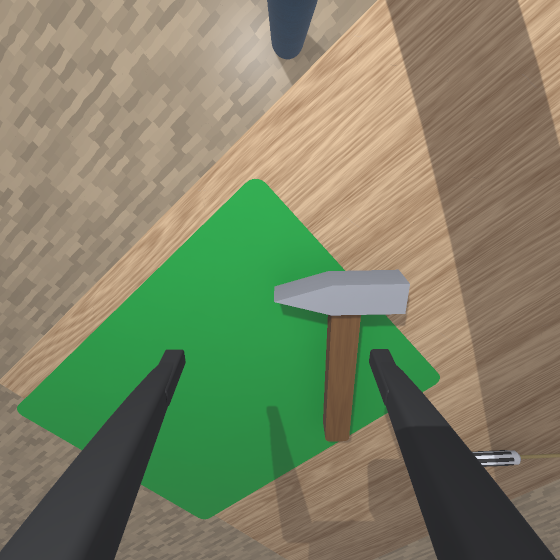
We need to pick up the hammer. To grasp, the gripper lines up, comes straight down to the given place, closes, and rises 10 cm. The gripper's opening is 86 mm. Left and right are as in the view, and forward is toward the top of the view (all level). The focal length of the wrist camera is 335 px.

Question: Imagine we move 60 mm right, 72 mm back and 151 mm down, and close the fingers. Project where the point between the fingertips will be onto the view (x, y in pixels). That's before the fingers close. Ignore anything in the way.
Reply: (340, 316)

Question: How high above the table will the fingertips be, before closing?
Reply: 2 mm

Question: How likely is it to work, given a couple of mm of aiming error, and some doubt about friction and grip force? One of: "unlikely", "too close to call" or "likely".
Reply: likely

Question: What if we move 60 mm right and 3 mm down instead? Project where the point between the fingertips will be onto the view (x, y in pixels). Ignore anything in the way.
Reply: (402, 351)

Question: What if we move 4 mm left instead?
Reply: (269, 356)

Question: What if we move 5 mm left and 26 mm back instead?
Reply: (266, 397)

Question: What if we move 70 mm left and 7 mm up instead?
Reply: (120, 366)

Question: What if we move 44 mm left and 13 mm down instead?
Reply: (190, 340)

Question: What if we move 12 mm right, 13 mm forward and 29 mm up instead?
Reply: (309, 378)

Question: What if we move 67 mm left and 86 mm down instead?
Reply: (182, 277)

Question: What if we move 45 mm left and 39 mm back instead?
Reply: (190, 417)
